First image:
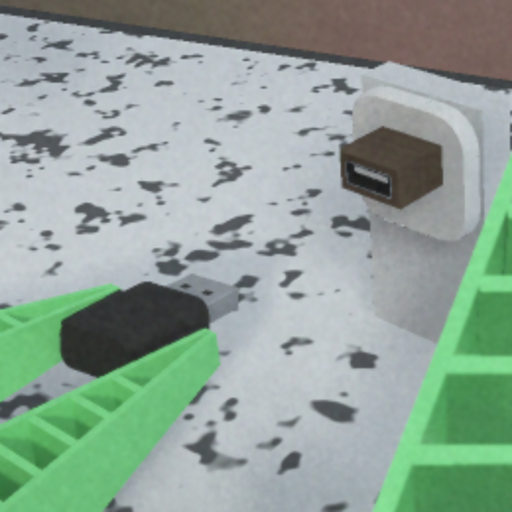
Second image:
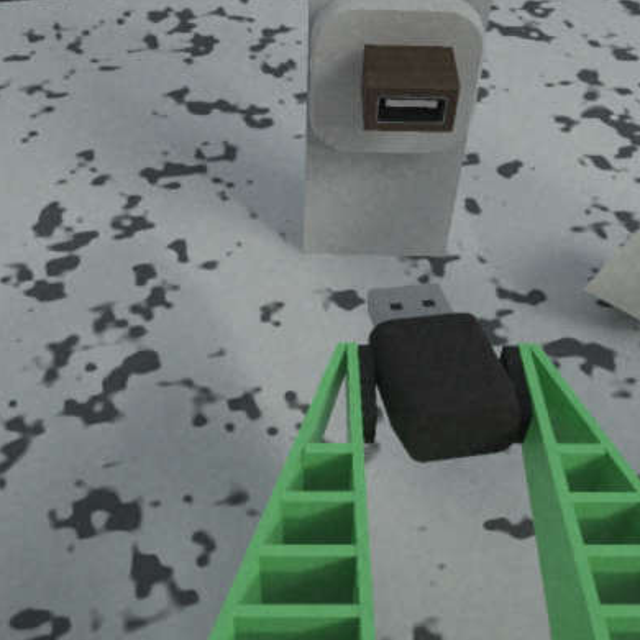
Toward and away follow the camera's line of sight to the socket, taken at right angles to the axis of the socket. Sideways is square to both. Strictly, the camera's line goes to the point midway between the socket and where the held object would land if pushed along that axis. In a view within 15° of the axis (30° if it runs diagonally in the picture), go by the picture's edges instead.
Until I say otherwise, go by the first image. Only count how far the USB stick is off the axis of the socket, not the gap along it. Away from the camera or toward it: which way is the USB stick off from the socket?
away
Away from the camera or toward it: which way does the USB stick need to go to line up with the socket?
toward
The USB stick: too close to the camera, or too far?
Too far
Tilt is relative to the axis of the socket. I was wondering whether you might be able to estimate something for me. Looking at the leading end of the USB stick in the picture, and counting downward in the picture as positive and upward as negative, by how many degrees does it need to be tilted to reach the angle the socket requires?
-2°
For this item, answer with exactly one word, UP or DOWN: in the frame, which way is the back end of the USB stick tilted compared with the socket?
UP
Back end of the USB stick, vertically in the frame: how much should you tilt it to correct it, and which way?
2°, down
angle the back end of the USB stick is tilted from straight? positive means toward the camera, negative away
+13°
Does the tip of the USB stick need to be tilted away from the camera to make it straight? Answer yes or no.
no
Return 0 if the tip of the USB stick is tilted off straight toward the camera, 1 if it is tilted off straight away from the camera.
1
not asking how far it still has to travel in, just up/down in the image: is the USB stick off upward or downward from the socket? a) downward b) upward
a
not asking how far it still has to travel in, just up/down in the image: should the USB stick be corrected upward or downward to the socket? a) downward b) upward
b
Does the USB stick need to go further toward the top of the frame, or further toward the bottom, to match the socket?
Further toward the top
